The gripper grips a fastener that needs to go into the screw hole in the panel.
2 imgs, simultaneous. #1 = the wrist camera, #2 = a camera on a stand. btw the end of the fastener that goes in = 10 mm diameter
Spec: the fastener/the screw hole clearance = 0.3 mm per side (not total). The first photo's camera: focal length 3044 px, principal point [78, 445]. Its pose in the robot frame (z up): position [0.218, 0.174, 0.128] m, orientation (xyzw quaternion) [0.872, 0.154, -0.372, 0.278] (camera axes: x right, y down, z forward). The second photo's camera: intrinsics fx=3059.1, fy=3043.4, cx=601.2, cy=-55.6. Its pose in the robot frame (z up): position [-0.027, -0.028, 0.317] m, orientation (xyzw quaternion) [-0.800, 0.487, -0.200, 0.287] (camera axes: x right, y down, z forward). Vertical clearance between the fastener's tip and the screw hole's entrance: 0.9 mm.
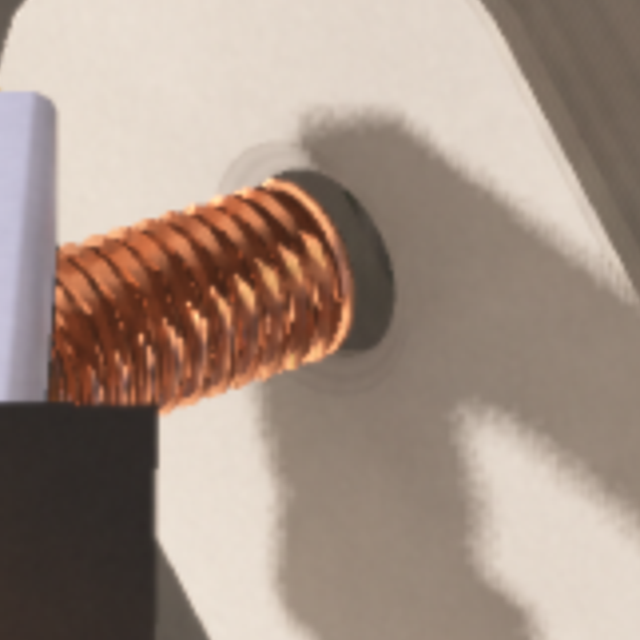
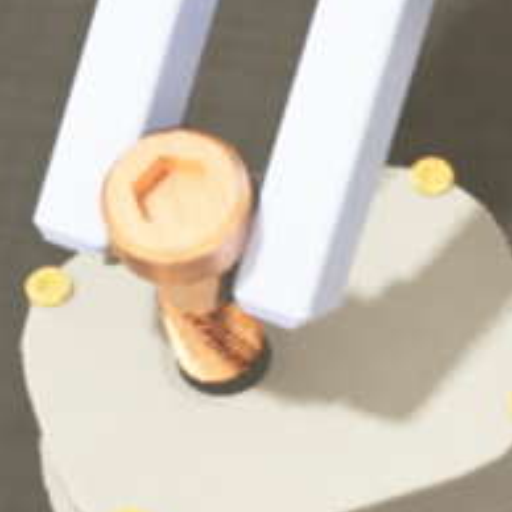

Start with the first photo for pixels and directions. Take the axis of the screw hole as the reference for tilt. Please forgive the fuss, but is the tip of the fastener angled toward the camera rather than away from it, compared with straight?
Yes

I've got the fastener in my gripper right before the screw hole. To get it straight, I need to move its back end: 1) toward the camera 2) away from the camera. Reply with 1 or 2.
1
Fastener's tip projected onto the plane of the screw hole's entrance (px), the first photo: [314, 261]
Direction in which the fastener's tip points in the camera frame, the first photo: [0.84, -0.30, 0.46]

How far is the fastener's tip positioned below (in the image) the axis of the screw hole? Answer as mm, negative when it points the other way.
-0.3
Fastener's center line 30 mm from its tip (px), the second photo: [182, 222]
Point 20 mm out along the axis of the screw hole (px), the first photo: [28, 406]
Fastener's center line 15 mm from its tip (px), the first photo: [64, 346]
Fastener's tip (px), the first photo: [302, 267]

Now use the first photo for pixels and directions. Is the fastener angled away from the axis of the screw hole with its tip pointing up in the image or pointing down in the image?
Down

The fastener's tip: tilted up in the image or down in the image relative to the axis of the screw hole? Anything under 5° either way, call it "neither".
Down
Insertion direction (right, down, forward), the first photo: [0.73, -0.37, 0.57]
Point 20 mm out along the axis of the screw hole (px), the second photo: [214, 250]

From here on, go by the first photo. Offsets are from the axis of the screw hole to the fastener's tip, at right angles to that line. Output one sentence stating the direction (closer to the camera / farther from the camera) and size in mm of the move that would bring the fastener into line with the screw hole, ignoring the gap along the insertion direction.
Move it 0.8 mm farther from the camera.

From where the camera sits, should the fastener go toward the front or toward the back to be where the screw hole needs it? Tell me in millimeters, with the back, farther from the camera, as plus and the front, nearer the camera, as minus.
+0.8 mm
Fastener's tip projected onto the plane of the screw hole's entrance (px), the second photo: [219, 347]
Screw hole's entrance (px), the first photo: [307, 270]
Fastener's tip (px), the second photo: [219, 342]
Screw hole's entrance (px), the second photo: [223, 352]

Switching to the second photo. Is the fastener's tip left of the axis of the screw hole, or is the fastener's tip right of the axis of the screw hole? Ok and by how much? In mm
Left, 0.4 mm

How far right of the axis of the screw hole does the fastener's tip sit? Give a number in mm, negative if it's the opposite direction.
-0.4

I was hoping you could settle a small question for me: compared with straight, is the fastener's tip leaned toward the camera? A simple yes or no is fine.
No

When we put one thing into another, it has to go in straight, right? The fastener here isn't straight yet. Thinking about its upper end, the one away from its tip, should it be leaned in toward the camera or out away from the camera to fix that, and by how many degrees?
Out away from the camera, 8.2 degrees.
